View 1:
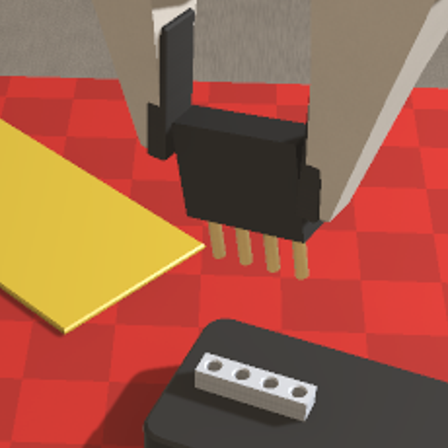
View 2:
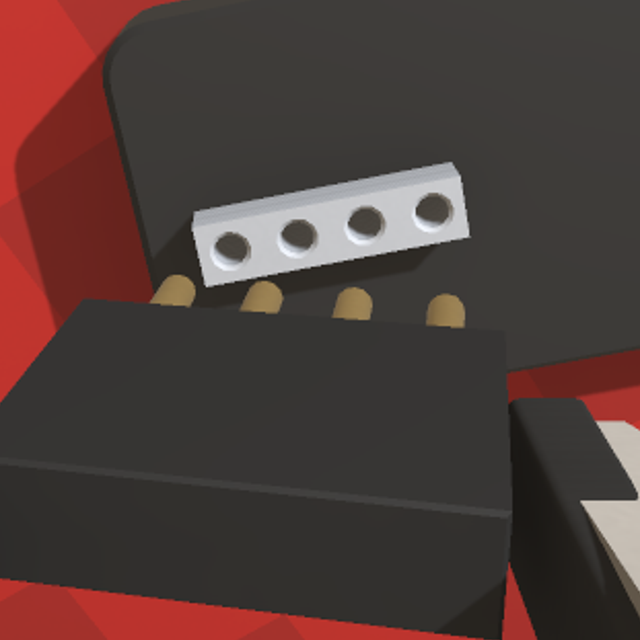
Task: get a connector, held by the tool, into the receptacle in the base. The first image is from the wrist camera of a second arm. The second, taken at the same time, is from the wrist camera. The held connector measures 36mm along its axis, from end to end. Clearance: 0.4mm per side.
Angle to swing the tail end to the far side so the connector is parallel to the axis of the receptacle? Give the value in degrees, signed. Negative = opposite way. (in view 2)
-1
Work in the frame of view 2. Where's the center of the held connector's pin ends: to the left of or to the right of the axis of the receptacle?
Left
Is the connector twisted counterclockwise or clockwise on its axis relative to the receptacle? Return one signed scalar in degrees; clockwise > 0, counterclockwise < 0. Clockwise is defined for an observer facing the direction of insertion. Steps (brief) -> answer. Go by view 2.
Across its leading end, its midline runs from [163, 289] to [462, 311]
Matched to the receptacle, that would run from [167, 316] to [460, 283]
So it's rolled about 11° clockwise
Answer: 11
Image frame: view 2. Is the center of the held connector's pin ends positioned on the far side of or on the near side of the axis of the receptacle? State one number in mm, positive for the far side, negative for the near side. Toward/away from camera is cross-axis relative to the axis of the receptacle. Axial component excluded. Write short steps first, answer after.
View 2: leading end at [309, 300], receptacle at [331, 232]
View 1: leading end at [259, 265], receptacle at [255, 378]
Let g be the gap along the axis, d the offset away from view 2's camera, and s the offset to the right in view 2
s ≈ -3.3 mm
In view 2 it looks 5.6 mm out along the axis: 0.32 g + 0.95 d + 0.04 s = 5.6
In view 1 it looks 27.1 mm out along the axis: 0.74 g - 0.64 d - 0.22 s = 27.1
Solving: g = 31.6 mm, d = -4.6 mm
Answer: -4.6
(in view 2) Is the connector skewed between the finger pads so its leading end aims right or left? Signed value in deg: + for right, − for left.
11
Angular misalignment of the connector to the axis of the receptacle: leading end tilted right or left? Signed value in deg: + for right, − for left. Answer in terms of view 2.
11
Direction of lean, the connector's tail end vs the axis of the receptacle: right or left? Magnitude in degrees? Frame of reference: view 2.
11° left
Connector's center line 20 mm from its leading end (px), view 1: [250, 190]
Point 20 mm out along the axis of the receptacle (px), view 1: [261, 318]
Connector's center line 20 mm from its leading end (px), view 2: [270, 412]
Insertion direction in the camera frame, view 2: [0.00, -0.29, 0.96]
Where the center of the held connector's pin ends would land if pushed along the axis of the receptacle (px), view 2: [296, 198]
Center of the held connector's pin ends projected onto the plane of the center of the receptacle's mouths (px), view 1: [250, 363]
